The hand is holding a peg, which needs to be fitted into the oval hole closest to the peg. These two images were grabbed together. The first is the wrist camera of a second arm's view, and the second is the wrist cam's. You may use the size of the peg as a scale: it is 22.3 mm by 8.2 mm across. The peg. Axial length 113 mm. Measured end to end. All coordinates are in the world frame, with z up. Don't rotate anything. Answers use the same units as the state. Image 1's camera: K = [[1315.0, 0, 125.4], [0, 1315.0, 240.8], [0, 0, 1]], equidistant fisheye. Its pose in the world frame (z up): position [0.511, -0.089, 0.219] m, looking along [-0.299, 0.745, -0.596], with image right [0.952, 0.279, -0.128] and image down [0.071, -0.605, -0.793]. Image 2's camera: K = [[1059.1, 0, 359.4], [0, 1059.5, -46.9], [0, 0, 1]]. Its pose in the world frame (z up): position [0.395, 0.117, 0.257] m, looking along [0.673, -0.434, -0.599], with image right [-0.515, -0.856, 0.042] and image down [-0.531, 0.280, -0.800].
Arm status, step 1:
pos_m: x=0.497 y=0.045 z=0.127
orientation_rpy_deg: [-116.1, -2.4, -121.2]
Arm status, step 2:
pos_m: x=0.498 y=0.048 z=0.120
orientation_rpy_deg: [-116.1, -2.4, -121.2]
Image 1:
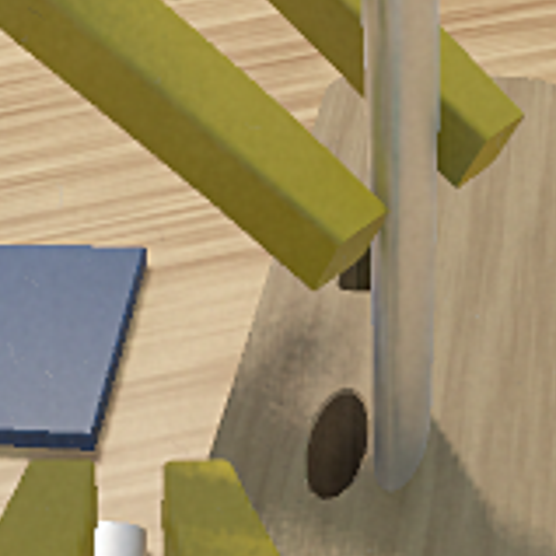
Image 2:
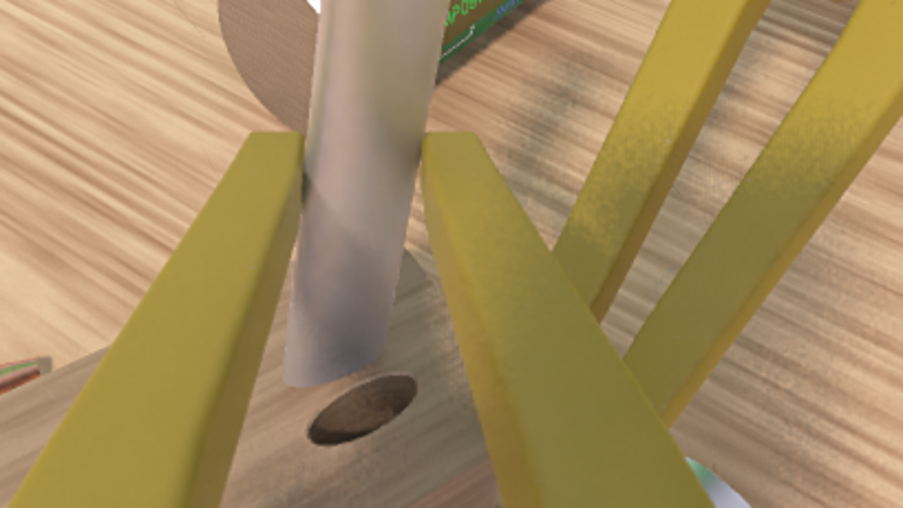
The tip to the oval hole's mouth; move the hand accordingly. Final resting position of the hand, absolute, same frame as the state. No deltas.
x=0.488 y=0.047 z=0.118
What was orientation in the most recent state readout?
[-116.1, -2.4, -121.2]
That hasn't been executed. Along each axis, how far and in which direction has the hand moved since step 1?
x=0.001 y=0.003 z=-0.007
